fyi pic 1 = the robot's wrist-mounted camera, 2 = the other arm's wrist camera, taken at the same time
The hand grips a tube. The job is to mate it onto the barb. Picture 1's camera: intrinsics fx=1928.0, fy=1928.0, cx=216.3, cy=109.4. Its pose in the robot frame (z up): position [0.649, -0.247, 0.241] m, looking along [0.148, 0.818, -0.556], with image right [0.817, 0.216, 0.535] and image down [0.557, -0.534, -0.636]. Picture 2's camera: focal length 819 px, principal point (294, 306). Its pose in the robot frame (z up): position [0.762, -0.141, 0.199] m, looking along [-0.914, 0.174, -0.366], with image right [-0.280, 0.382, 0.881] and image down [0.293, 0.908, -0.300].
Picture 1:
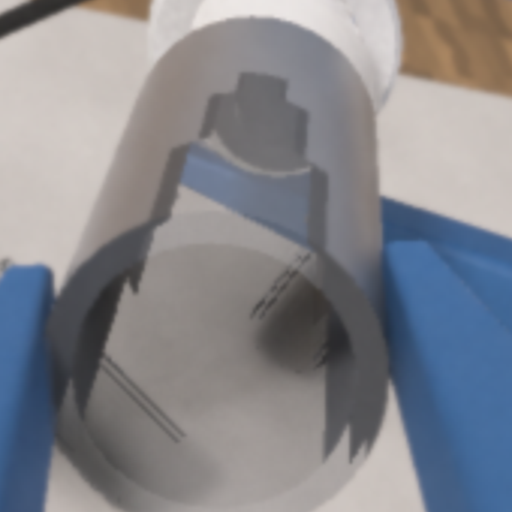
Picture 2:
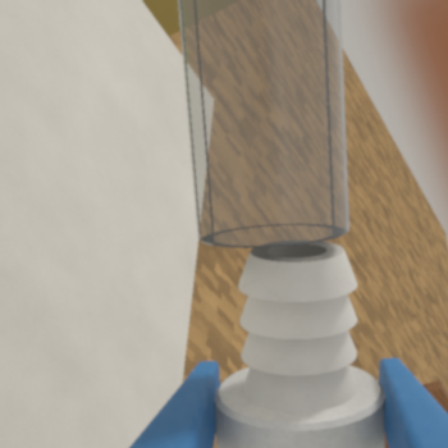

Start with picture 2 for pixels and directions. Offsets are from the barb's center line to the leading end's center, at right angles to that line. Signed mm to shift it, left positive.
-3 mm
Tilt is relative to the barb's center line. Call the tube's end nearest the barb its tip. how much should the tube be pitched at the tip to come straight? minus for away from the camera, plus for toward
-3°
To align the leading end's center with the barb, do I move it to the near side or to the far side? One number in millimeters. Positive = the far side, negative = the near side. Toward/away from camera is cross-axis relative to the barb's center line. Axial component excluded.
-1
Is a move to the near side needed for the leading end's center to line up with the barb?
Yes
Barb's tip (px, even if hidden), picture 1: (282, 100)
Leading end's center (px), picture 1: (254, 134)
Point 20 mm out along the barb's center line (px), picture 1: (294, 178)
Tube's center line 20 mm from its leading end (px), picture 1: (239, 223)
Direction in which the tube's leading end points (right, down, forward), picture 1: [0.07, -0.27, 0.96]
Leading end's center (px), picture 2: (273, 234)
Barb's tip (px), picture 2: (297, 250)
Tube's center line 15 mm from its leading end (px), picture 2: (265, 102)
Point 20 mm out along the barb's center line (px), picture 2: (293, 71)
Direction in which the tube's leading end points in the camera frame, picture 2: [0.05, 0.97, 0.24]
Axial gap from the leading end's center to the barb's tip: 2 mm
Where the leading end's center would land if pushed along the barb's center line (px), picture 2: (274, 248)
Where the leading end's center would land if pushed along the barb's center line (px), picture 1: (253, 128)
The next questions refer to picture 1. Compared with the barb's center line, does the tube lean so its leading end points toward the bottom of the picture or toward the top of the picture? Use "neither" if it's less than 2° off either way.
neither
